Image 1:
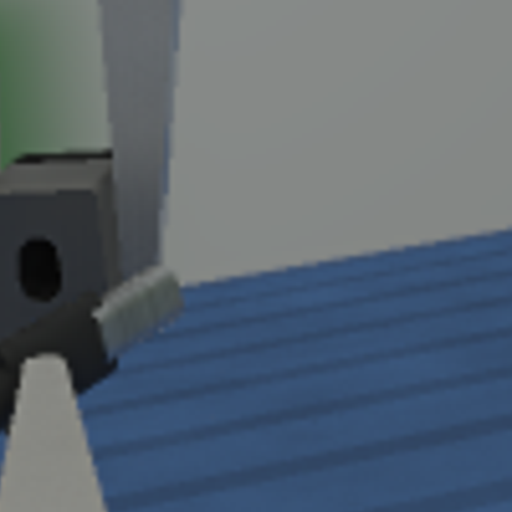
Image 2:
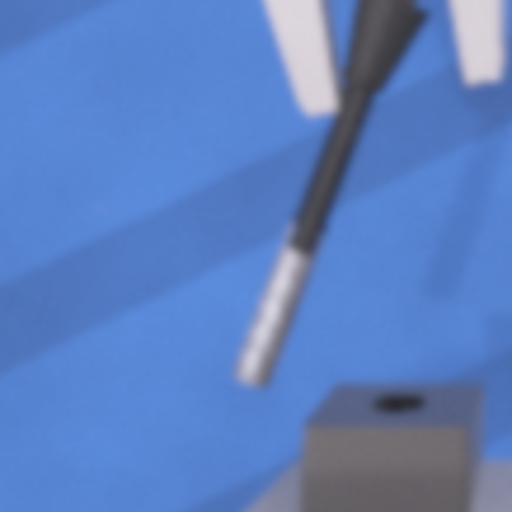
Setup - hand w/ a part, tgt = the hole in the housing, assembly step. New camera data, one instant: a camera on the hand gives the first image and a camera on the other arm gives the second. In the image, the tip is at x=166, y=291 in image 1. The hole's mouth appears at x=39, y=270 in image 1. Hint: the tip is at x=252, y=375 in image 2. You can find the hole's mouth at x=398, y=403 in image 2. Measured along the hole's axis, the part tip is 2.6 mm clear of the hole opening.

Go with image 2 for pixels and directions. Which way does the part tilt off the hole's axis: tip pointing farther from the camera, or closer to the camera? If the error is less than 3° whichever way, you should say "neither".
Farther
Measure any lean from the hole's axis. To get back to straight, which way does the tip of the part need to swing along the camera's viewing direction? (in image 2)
Toward the camera
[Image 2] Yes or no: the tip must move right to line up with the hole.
Yes
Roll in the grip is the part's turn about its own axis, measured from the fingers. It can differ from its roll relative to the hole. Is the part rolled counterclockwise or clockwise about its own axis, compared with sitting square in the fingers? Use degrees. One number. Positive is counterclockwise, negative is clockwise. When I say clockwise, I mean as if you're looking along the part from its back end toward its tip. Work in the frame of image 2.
16
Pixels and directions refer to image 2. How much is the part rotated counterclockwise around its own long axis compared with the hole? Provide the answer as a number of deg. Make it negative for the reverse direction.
11
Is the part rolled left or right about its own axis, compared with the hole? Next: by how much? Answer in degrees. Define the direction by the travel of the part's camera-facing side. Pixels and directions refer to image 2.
11° right
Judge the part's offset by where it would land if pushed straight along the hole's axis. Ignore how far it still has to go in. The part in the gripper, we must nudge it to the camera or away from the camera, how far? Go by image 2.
To the camera, 6.3 mm.
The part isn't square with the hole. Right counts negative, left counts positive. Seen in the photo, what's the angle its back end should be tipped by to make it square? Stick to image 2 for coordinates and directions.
19°
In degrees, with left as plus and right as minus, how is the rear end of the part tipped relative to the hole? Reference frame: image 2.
-19°
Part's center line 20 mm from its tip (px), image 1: x=85, y=341
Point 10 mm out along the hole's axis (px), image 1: x=19, y=294
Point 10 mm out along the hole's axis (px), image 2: x=400, y=316
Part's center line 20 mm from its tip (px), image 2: x=311, y=218
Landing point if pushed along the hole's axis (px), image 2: x=251, y=397
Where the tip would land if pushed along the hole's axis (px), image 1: x=169, y=285
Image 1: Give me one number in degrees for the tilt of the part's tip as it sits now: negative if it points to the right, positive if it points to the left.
-20°
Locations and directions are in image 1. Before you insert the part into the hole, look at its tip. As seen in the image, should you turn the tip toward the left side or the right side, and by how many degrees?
The left side, 20 degrees
